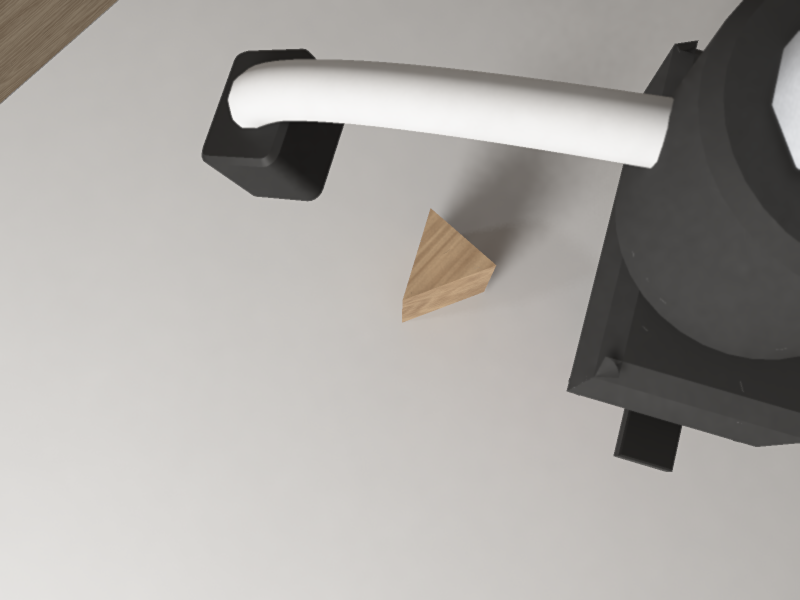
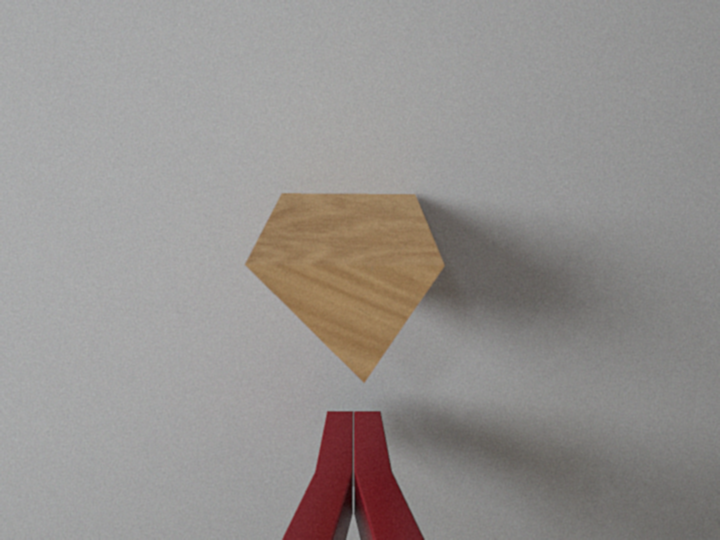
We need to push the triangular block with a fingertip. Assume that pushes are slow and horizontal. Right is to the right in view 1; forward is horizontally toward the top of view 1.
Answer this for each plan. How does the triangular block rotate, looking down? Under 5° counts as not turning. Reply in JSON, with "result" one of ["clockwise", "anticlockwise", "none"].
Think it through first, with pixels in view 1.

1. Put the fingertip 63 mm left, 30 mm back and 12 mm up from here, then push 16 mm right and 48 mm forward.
Center of mass: (440, 272)
Path: (448, 400) to (490, 271)
Looking along the push, its line passes 18 mm right of the center of mass.
Pushing on the right turns it counterclockwise.
Answer: {"result": "anticlockwise"}
